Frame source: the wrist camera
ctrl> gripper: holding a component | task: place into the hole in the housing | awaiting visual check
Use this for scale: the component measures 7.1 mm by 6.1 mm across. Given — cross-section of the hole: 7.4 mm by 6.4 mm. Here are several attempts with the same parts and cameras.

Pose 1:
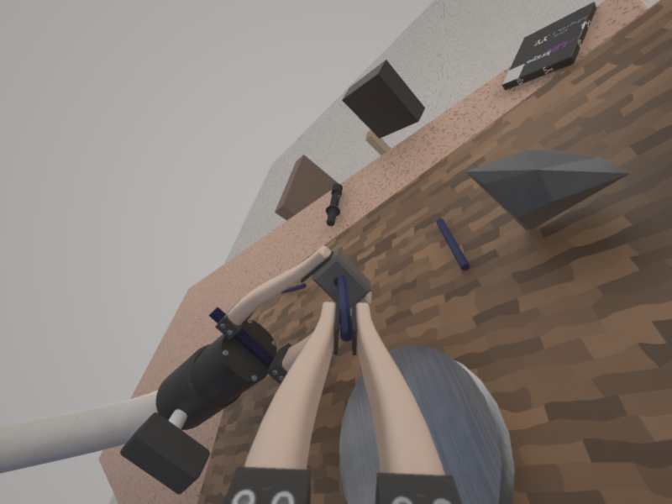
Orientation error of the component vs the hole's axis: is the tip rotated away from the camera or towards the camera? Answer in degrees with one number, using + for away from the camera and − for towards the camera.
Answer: -8
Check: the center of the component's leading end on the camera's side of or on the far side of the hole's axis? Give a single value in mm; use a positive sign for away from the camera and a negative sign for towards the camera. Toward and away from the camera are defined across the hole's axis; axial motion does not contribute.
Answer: -3
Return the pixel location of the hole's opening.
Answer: [338, 282]
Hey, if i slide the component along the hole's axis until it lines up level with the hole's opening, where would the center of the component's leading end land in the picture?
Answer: [341, 278]

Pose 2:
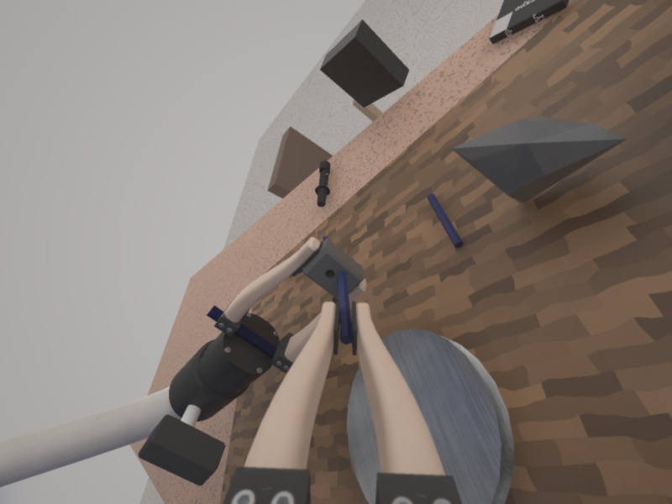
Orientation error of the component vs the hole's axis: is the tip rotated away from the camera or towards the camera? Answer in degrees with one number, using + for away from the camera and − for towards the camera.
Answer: -9
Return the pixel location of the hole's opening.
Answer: [330, 273]
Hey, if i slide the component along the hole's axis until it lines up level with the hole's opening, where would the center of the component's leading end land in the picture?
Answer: [341, 274]

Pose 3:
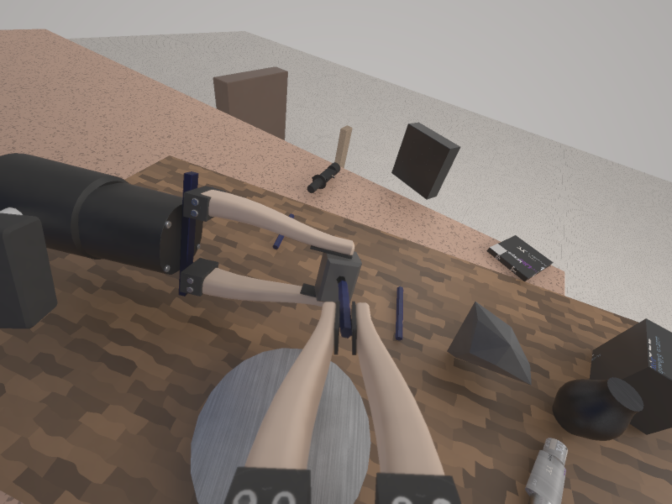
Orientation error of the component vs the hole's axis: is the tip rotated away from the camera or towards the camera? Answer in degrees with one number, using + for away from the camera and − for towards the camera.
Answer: +9
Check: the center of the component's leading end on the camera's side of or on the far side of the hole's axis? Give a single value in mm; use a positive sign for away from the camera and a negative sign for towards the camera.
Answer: +1
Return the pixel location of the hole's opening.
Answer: [341, 280]
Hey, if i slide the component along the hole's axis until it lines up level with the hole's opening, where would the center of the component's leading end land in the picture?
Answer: [341, 281]

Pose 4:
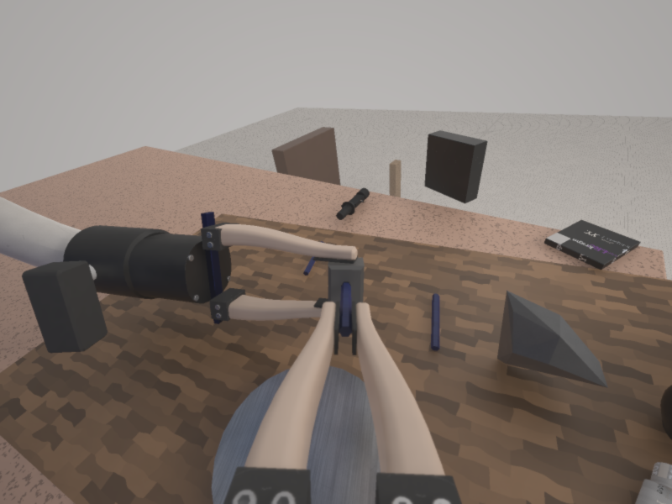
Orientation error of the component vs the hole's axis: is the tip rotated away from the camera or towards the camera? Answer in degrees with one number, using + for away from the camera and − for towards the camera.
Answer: 0
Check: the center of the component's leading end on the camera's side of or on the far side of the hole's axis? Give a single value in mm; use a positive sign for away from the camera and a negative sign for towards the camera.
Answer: 0
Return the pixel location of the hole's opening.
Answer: [346, 286]
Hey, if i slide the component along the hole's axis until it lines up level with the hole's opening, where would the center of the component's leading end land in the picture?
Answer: [346, 286]

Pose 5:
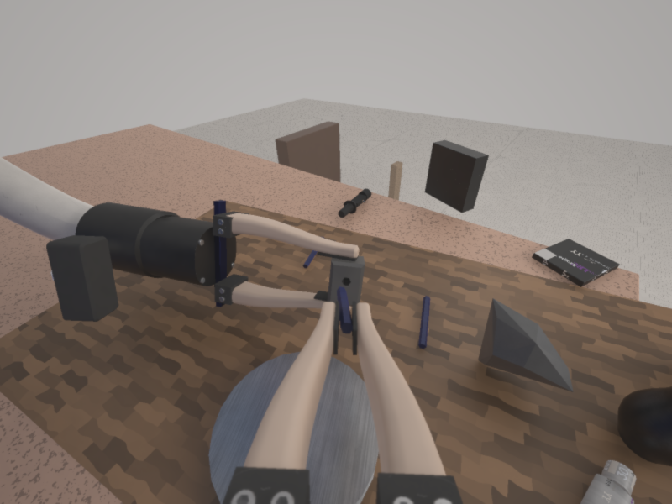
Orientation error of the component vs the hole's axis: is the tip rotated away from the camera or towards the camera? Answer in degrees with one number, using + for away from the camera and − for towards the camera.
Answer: +6
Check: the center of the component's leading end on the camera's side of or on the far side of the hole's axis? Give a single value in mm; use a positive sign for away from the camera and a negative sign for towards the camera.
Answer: +1
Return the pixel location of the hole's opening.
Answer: [346, 281]
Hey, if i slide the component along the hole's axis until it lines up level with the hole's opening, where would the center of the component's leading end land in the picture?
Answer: [341, 282]

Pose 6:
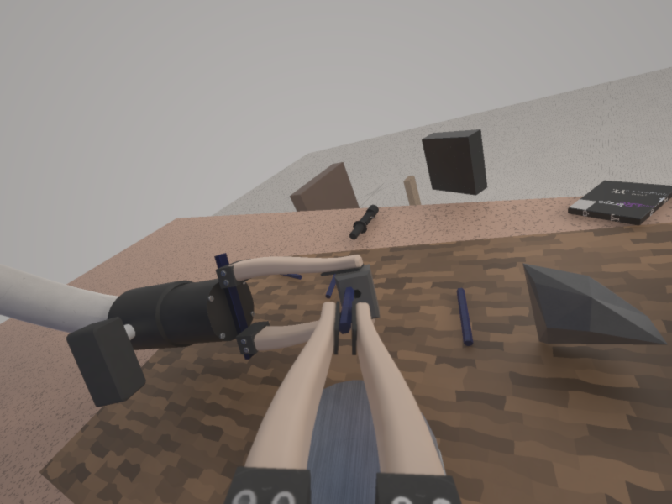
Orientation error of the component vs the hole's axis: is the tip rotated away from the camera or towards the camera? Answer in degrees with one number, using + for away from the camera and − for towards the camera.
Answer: 0
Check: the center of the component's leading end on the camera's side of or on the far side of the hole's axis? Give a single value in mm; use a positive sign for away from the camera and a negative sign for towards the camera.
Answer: -1
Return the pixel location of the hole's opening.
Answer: [356, 293]
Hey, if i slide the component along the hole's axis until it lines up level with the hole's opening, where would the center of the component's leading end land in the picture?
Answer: [349, 291]

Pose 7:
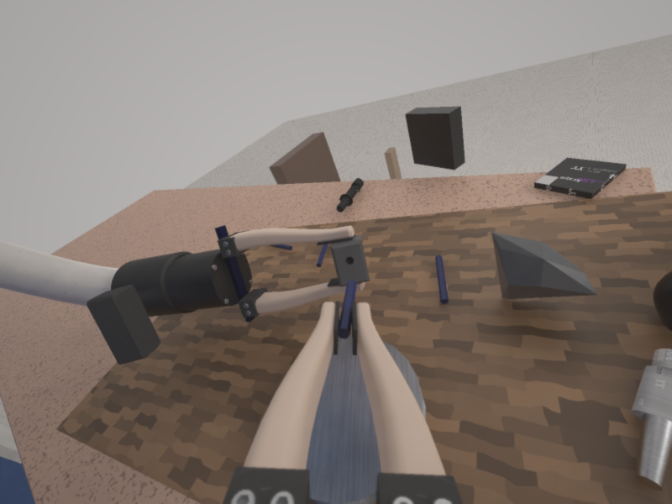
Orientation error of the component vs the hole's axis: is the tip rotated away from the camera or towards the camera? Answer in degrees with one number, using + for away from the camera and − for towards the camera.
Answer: -3
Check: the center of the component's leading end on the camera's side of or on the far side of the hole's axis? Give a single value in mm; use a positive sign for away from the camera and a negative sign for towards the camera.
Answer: +7
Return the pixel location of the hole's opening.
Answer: [349, 260]
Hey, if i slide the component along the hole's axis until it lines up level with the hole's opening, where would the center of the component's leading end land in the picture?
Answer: [351, 269]

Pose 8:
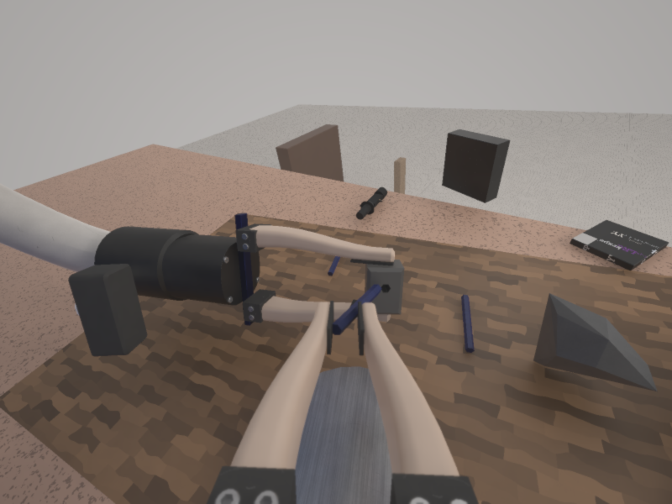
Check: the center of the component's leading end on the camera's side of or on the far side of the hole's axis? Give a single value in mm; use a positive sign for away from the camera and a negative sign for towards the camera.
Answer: -3
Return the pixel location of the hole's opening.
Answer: [385, 288]
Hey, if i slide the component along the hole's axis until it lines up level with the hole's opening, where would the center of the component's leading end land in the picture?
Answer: [376, 286]
